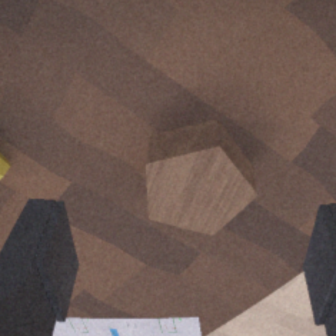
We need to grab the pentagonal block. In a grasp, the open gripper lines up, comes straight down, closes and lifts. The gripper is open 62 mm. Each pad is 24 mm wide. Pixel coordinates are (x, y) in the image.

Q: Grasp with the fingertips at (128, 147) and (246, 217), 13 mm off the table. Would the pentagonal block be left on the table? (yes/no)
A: no
